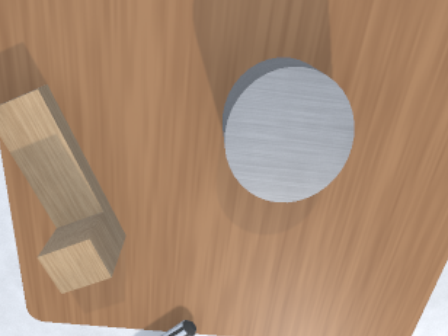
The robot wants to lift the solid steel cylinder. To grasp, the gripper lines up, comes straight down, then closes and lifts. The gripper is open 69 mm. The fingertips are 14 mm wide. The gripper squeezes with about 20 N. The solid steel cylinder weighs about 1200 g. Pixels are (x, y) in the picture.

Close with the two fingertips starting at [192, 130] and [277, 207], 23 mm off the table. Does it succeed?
No
